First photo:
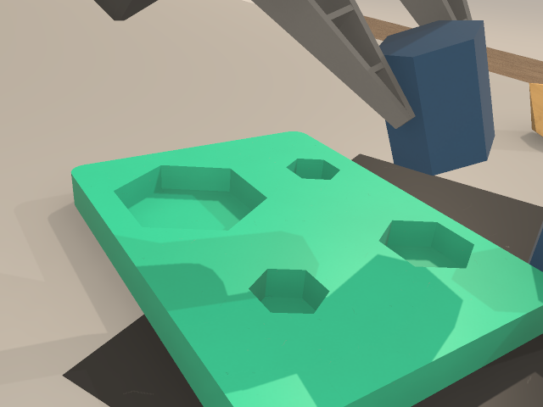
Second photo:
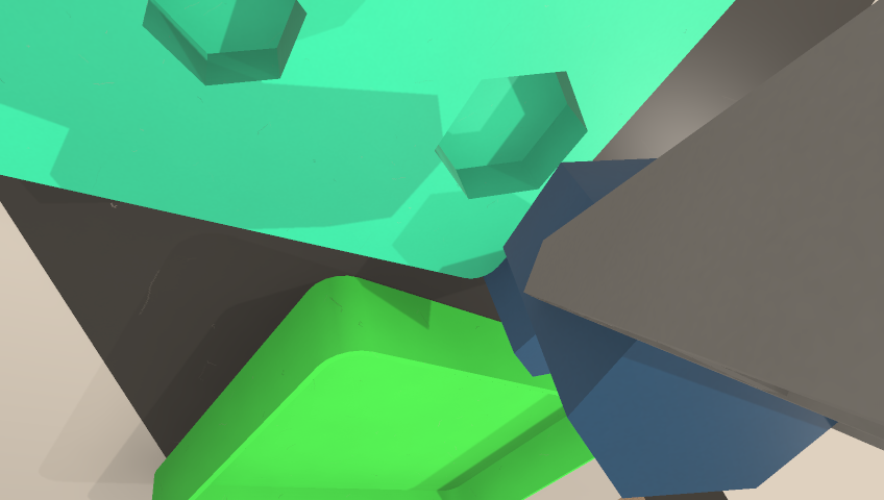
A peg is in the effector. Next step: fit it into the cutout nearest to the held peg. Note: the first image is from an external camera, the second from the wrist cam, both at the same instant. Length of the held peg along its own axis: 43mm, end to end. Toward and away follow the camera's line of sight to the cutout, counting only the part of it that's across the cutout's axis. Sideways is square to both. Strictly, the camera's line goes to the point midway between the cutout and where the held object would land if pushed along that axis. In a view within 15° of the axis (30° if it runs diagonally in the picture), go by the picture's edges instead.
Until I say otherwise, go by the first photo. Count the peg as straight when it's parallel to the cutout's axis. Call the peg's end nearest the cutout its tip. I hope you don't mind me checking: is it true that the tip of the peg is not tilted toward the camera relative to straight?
Yes
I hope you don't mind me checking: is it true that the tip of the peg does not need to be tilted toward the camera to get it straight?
No
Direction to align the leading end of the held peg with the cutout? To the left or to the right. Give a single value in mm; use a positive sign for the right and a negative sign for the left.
2
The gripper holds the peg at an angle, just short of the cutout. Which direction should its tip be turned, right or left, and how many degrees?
Left, 19 degrees
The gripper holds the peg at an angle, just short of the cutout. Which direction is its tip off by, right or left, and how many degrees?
Right, 19 degrees
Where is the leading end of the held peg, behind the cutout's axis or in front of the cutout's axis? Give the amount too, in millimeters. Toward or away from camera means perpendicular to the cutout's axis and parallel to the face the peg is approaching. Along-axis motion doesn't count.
behind, 4 mm
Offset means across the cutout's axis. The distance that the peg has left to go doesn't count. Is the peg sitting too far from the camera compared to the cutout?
Yes
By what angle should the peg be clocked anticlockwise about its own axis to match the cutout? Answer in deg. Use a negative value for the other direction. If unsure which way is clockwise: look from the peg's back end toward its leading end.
0
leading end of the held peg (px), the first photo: (444, 149)
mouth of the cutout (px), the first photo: (426, 242)
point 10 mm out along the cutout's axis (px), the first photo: (432, 221)
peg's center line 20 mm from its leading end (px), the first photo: (436, 100)
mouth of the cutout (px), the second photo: (513, 140)
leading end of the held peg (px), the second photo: (600, 242)
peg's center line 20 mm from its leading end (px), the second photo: (643, 301)
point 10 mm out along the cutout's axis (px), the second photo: (528, 166)
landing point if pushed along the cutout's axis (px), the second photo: (529, 129)
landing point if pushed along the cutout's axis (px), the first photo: (422, 236)
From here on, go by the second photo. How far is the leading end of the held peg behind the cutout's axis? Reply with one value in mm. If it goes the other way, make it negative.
0
